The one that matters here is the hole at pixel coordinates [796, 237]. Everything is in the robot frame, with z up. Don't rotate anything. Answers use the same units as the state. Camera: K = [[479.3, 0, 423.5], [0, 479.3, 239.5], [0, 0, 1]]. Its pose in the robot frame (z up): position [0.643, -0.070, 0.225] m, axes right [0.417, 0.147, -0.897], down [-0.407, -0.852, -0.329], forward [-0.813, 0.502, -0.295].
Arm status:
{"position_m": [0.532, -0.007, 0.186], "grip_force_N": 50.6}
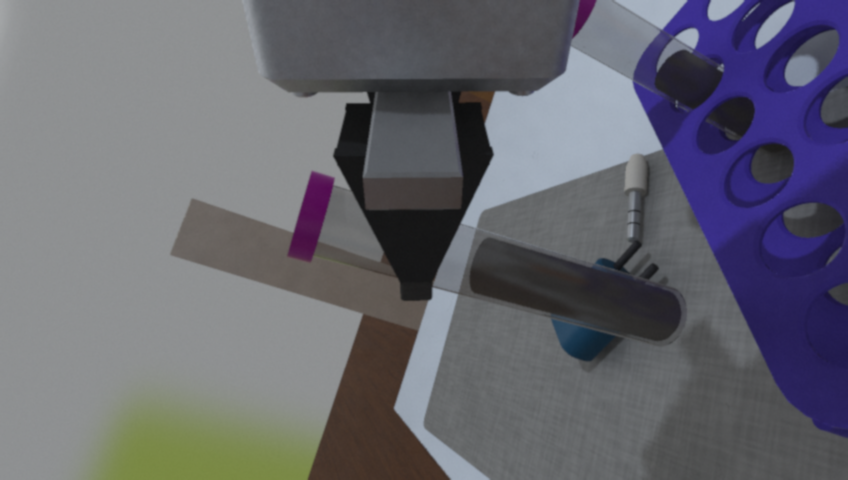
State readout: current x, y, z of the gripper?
[0.532, -0.007, 0.186]
